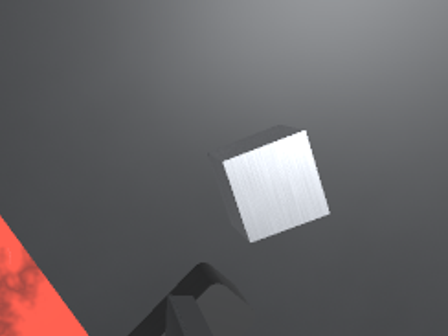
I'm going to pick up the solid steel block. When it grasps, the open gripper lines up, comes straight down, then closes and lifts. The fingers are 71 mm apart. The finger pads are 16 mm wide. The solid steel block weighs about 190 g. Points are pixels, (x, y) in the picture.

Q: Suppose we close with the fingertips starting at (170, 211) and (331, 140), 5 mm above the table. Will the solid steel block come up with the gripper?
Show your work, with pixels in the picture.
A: Way in: clear.
The fingers overlap it by 16 mm from their tips.
Width at the pads: 31 mm
Once gripped, the pads press on it head-on.
Weight: about 190 g
Center of mass: (265, 181), 2 mm horizontally from the middle of where it's gripped
The pads can hold that.
Answer: Yes.
